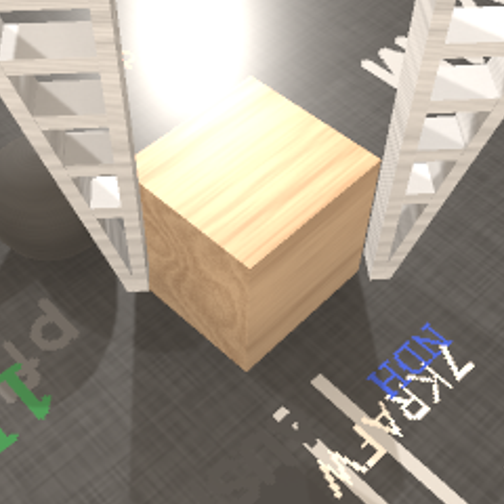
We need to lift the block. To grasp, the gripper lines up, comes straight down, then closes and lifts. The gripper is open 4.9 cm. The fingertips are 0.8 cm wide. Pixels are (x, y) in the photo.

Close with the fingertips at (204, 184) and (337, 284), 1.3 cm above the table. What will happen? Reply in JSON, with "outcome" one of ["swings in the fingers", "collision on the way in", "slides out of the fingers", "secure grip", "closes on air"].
{"outcome": "secure grip"}
